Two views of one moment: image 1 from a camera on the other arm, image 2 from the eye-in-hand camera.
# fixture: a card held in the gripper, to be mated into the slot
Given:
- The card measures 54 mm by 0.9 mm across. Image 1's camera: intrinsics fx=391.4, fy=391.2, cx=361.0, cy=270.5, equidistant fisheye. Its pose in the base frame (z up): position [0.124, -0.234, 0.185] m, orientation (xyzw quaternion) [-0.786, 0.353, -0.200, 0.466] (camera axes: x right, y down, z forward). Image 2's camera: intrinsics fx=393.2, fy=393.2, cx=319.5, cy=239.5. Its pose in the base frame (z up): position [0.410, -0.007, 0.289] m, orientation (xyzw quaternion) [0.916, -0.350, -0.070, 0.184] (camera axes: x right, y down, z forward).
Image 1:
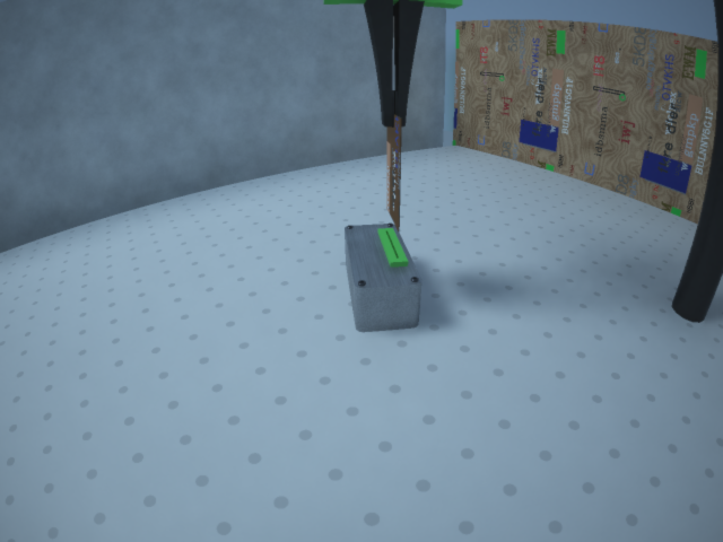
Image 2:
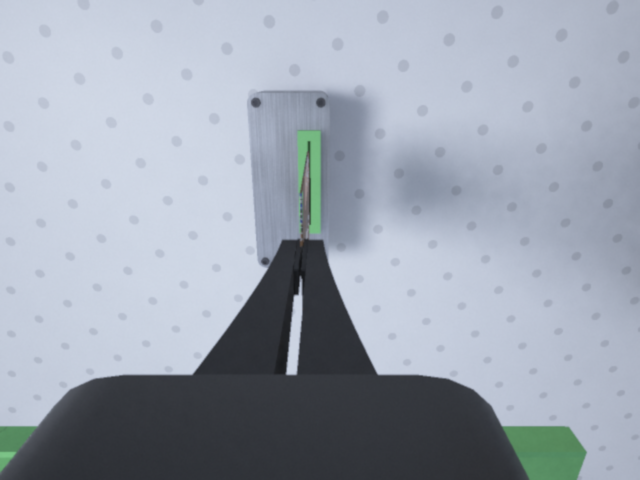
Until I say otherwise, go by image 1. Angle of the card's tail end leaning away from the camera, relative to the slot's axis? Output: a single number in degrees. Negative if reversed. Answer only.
0
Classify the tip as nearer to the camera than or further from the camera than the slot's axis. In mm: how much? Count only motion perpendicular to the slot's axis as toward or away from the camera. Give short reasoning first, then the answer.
Image 1: tip at x=392, y=219, slot at x=391, y=243
Image 2: tip at x=308, y=197, slot at x=309, y=184
Let g be the gap along the axis, d the offset away from image 1's camera, and s the offset to the right in image 1
s ≈ 0.2 mm
In image 1 it looks 19.9 mm out along the axis: 0.91 g + 0.42 d = 19.9
In image 2 it looks 7.3 mm out along the axis: 0.26 g - 0.96 d + 0.08 s = 7.3
Solving: g = 22.6 mm, d = -1.5 mm
Answer: 1.5 mm nearer
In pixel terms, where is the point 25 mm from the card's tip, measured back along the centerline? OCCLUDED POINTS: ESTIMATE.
x=393, y=190
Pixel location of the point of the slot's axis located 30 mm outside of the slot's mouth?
x=392, y=210
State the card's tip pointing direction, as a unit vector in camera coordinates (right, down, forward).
[0.02, 0.87, 0.49]
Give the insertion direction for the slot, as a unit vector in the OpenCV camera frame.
[0.02, 0.87, 0.49]
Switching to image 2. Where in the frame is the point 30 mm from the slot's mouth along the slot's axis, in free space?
x=308, y=198
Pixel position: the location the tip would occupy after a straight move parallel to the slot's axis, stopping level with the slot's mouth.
x=309, y=187
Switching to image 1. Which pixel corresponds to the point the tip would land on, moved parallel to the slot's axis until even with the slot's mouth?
x=392, y=244
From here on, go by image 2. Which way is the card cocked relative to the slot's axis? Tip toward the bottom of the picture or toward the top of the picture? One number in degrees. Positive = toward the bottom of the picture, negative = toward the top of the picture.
0
